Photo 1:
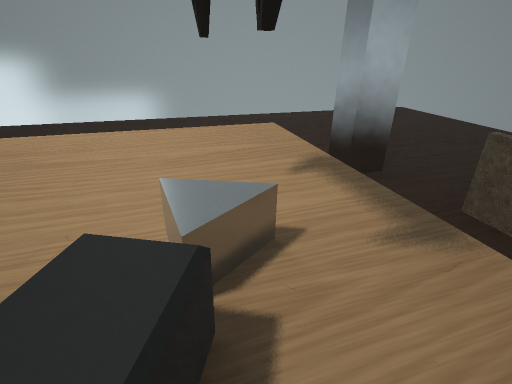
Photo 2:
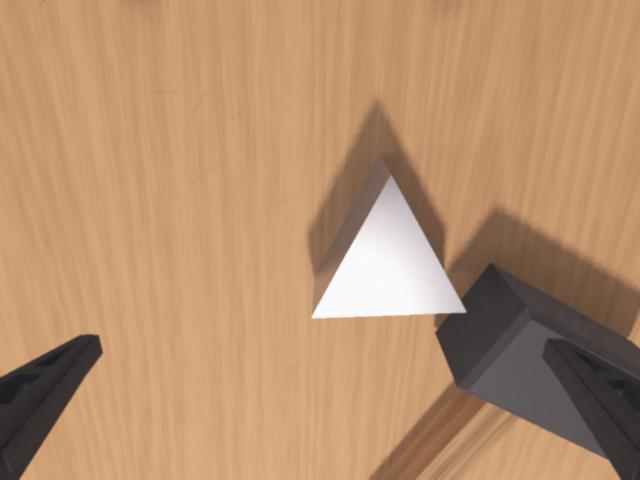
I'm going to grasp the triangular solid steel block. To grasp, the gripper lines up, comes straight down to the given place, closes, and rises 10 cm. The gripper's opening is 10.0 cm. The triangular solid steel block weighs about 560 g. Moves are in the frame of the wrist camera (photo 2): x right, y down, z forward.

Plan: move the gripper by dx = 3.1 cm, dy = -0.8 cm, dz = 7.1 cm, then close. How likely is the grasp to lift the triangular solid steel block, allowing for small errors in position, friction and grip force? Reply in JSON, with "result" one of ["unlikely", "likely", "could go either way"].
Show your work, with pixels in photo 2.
Open fingertips: (271, 279) and (526, 281)
Their height above the table: 4.2 cm
Way in: clear.
Between the pads: nothing. They close 0.5 cm short of it.
Answer: {"result": "unlikely"}

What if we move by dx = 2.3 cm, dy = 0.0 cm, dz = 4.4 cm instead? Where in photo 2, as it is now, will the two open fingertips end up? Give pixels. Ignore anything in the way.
(238, 311) and (542, 313)

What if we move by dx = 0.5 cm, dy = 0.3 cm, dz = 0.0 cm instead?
(123, 358) and (566, 362)

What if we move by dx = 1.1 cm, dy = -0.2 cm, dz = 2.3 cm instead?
(182, 316) and (539, 319)
